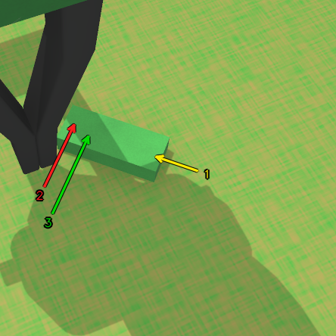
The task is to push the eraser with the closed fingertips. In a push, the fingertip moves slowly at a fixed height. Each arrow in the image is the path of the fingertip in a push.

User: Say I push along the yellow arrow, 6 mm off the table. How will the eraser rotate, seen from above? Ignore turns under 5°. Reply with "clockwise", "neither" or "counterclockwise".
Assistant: neither
